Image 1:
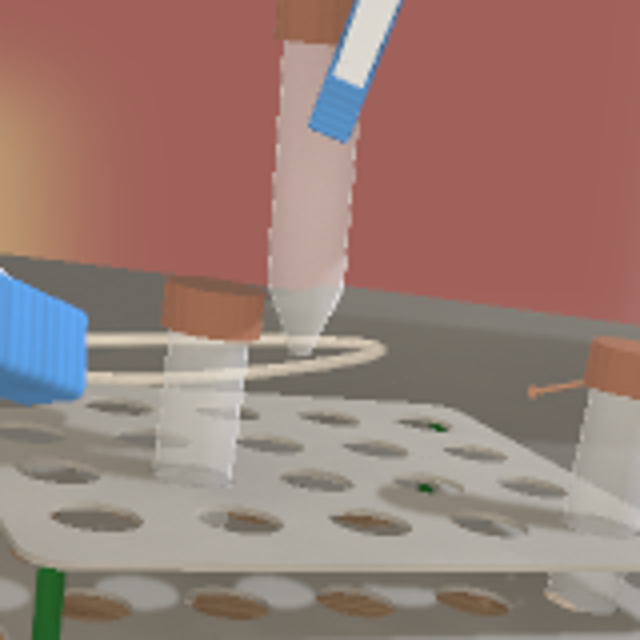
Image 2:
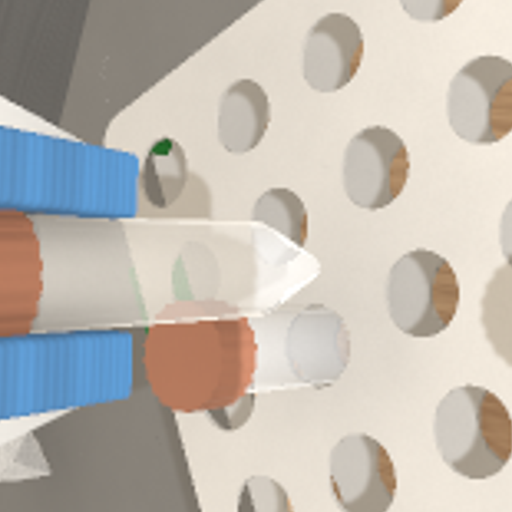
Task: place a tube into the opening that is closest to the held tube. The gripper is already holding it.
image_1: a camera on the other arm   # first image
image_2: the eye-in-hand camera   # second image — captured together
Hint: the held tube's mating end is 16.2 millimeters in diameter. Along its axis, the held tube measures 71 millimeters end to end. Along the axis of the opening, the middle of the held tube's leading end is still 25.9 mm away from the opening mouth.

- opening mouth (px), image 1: x=314, y=479
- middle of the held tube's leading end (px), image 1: x=299, y=353
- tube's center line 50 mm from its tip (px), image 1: x=319, y=109
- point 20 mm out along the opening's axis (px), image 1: x=328, y=390
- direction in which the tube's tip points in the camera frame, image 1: [-0.10, 0.92, 0.38]
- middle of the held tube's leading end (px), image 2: x=311, y=267
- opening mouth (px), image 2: x=420, y=293
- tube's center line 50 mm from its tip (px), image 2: x=78, y=273
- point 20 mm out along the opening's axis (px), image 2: x=362, y=293
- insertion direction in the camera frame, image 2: [0.60, 0.08, 0.80]
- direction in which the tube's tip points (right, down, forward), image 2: [0.65, 0.04, 0.76]
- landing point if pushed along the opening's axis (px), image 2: x=390, y=270
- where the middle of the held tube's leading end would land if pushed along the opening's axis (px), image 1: x=282, y=468

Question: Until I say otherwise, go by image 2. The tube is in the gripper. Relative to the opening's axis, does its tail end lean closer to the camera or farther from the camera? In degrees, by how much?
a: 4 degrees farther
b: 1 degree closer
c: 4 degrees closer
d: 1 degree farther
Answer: a

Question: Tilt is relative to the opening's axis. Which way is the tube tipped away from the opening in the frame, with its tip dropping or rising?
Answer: rising

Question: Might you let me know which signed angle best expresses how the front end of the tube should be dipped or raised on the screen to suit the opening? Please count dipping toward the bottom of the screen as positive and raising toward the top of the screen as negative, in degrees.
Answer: +2°

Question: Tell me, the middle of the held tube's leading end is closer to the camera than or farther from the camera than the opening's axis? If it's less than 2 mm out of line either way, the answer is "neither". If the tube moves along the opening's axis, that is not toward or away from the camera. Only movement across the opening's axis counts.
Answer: farther

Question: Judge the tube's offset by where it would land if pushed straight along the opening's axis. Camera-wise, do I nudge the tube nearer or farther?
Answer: nearer
